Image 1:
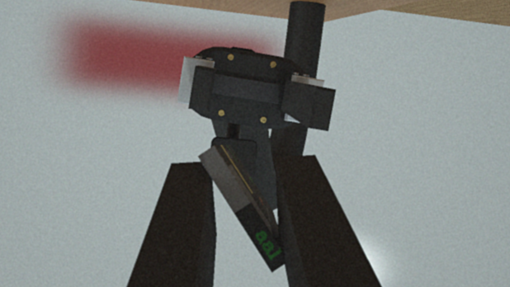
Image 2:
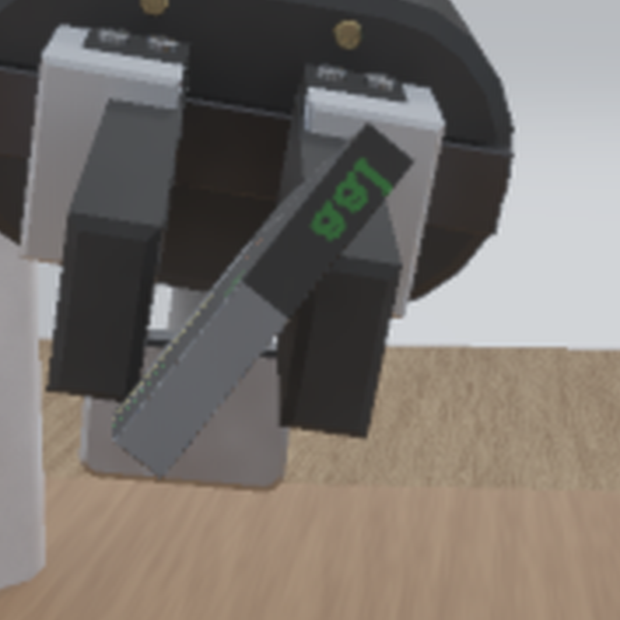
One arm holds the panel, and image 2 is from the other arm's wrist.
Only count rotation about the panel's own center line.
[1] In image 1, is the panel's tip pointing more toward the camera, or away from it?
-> away
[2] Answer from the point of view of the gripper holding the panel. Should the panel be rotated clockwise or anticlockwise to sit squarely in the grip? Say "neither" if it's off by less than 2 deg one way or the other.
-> clockwise
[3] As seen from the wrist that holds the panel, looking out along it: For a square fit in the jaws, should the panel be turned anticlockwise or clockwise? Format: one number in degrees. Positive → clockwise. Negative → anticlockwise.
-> 30
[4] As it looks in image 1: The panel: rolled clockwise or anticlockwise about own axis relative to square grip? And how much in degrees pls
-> 30 deg anticlockwise
